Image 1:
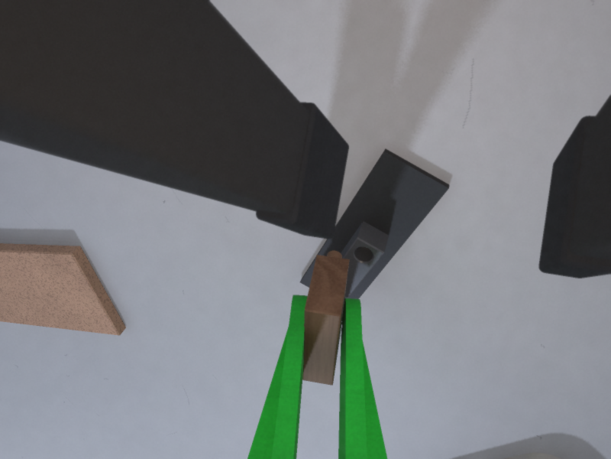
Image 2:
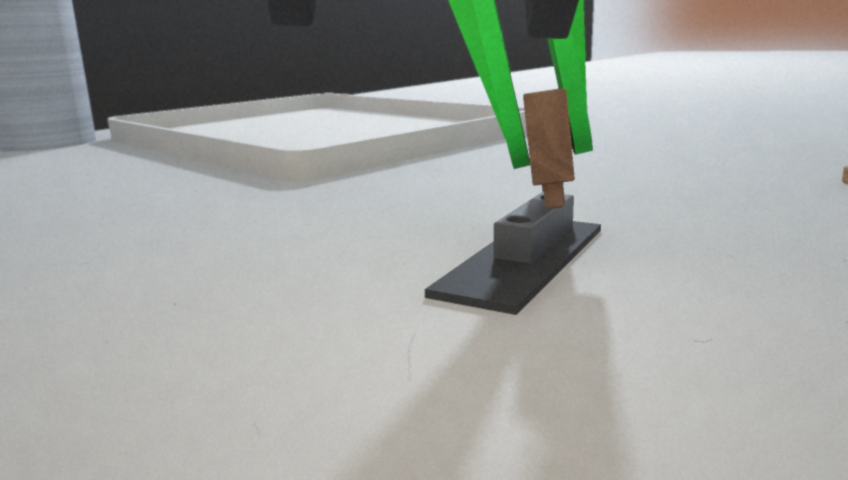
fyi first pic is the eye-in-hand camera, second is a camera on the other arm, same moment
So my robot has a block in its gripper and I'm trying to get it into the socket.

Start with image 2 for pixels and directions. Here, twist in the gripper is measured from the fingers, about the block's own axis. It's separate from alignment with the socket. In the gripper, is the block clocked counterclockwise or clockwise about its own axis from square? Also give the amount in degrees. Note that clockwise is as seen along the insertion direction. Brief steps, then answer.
Across its leading end, its midline runs from [544, 200] to [562, 198]
Square in the fingers, that would run from [544, 200] to [562, 198]
So it's rolled about 0°
Final answer: 0 deg

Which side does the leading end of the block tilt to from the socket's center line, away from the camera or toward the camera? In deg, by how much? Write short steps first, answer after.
Leading end at [553, 199]
20 mm back along its center line: [545, 124]
If it were straight, that would be at [555, 124]
The difference has a component of 0.9 px away from the camera
At about 0.55 px/mm, that's 0.9 / 0.55 = 1.6 mm
Its rear end leans asin(1.6 / 20) = 5° that way, so its leading end points toward the camera
Final answer: Toward, 5 deg

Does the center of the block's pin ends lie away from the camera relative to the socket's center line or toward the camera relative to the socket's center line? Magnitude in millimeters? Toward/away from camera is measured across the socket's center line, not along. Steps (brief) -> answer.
Image 2: leading end at [553, 199], socket at [536, 207]
Image 1: leading end at [332, 280], socket at [346, 277]
Let g be the gap along the axis, d the offset away from image 2's camera, and s the offset to the right in image 2
s ≈ 4.3 mm
In image 2 it looks 2.2 mm out along the axis: 0.97 g + 0.26 d = 2.2
In image 1 it looks 2.4 mm out along the axis: 0.69 g + 0.72 d + 0.08 s = 2.4
Solving: g = 2.0 mm, d = 0.9 mm
Final answer: Away, 0.9 mm

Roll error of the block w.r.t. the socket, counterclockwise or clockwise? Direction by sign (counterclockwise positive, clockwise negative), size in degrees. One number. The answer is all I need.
22

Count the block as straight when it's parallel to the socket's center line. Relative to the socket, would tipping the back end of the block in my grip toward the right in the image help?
Yes

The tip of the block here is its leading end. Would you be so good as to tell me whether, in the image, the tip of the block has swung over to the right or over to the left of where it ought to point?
It has swung 7° over to the right.
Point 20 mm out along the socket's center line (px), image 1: [332, 319]
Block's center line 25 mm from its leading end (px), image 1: [321, 341]
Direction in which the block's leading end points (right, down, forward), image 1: [0.18, -0.66, 0.73]
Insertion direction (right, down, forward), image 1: [0.29, -0.57, 0.77]
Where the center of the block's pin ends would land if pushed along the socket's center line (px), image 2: [553, 206]
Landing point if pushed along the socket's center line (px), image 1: [334, 276]

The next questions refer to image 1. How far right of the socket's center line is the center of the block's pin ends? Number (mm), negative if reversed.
-4.2

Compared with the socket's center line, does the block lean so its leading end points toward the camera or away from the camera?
Toward

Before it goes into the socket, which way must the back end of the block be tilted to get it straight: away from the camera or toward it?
The back end must be tilted 4° toward the camera.
